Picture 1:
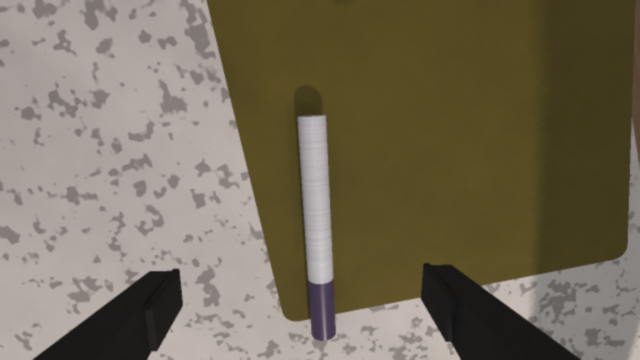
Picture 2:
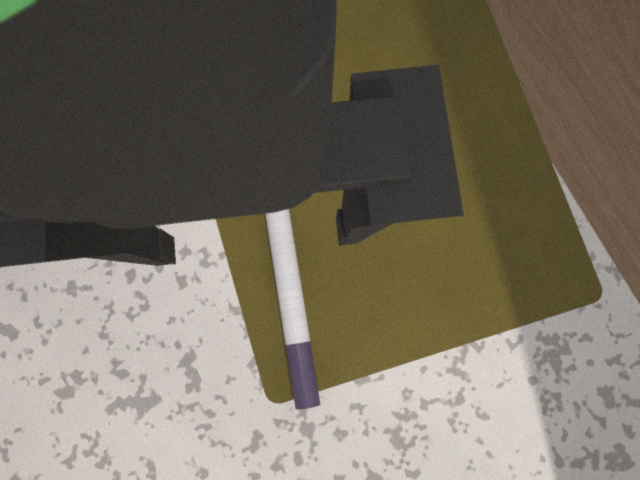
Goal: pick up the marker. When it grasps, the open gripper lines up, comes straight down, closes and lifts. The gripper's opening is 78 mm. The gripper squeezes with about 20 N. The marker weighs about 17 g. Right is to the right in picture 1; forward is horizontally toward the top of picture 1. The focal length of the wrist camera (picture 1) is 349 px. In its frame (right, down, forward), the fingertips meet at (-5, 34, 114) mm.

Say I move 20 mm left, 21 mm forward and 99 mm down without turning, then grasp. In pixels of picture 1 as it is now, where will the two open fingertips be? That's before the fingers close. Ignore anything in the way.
(200, 164) and (334, 163)

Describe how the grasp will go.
It's held firmly, and lifts cleanly.

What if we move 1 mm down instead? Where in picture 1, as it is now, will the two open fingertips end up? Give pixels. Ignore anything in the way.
(183, 285) and (420, 279)

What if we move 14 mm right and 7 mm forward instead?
(223, 265) and (463, 260)

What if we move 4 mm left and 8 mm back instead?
(172, 309) and (409, 303)
